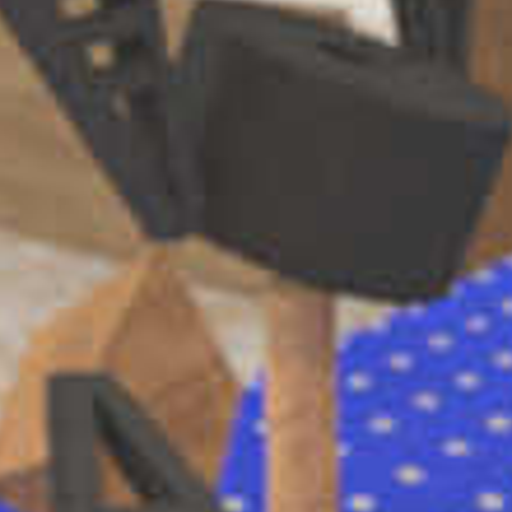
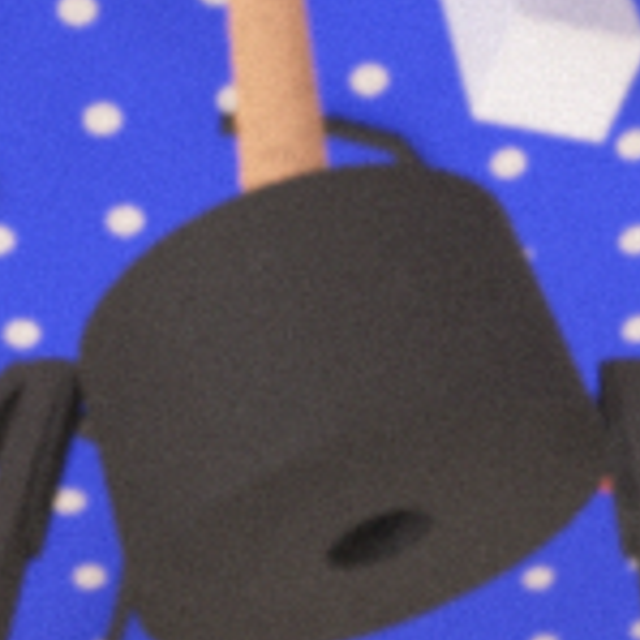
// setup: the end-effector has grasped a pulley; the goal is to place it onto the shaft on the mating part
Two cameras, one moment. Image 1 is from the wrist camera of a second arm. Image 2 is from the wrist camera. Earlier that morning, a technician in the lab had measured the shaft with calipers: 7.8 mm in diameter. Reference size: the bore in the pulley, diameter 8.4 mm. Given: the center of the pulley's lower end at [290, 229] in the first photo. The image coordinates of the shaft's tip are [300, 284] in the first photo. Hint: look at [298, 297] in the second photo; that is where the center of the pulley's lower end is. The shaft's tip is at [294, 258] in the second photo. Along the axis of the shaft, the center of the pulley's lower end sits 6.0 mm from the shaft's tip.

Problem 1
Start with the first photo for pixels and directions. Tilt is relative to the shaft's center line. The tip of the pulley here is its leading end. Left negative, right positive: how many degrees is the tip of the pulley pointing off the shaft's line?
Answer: -20°
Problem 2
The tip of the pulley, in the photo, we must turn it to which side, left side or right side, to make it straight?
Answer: right
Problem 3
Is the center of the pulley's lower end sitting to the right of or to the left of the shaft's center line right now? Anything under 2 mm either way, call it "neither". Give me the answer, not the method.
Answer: neither
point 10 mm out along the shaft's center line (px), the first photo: [299, 196]
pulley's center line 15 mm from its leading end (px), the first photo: [335, 104]
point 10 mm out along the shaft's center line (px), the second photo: [303, 346]
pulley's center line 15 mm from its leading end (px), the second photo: [357, 467]
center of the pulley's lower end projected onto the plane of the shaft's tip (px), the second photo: [293, 246]
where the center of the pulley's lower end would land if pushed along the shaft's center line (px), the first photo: [290, 282]
